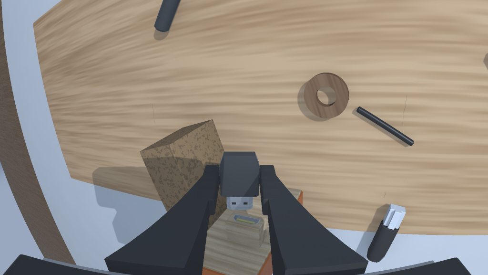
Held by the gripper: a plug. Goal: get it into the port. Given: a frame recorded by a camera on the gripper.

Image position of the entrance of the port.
x=245, y=219

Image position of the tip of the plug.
x=239, y=207

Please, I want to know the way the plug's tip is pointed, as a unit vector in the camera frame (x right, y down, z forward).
[0.00, 0.94, 0.33]

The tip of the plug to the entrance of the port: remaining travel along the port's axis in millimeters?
8.5 mm

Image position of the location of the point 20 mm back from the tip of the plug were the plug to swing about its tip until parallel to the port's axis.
x=236, y=175

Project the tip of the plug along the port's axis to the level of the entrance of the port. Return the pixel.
x=241, y=220

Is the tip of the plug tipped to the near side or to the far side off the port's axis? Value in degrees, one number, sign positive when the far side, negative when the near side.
-2

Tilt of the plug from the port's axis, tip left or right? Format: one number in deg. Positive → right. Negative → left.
-4

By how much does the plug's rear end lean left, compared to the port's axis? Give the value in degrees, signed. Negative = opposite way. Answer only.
-4

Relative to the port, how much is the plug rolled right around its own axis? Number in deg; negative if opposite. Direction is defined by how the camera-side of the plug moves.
+25

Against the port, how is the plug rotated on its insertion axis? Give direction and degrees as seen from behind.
Anticlockwise 25°

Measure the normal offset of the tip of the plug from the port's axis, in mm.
2.6
